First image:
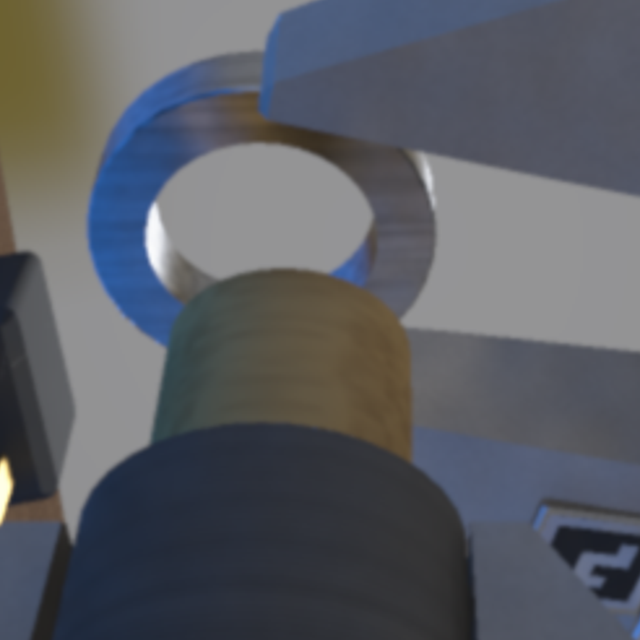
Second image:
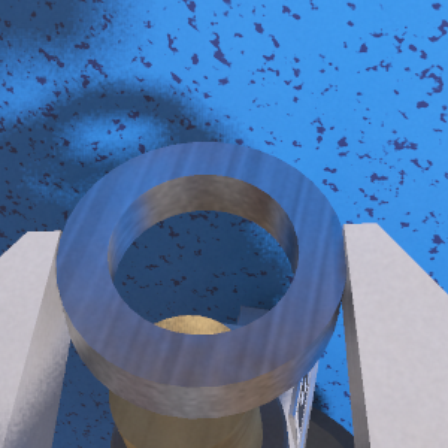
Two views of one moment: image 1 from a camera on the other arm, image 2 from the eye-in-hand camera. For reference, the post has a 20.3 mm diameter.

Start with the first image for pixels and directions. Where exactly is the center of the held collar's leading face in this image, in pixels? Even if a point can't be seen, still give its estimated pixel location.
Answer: (263, 242)

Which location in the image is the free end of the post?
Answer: (289, 357)

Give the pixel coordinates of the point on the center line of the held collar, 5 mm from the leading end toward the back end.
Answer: (264, 214)

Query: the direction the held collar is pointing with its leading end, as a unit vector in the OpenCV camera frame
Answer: [0.04, 0.57, -0.82]

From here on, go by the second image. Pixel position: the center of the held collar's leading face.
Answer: (204, 282)

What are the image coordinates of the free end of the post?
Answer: (181, 381)

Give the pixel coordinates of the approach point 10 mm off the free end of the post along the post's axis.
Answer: (170, 346)

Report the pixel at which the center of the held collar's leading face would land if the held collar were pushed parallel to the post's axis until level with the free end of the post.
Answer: (221, 359)

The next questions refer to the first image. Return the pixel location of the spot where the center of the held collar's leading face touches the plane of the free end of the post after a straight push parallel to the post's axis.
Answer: (245, 397)

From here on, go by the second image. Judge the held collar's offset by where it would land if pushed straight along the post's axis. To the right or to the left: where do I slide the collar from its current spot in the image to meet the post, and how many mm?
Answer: To the left, 6 mm

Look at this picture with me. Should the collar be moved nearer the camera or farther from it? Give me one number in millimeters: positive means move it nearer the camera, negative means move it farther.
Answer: +1 mm

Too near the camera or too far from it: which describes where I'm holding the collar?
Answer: Too far from it.

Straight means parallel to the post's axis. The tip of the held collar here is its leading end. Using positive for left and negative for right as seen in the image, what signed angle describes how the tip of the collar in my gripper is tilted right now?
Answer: 6.8°

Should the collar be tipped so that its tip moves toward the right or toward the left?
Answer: Its tip should move toward the right.
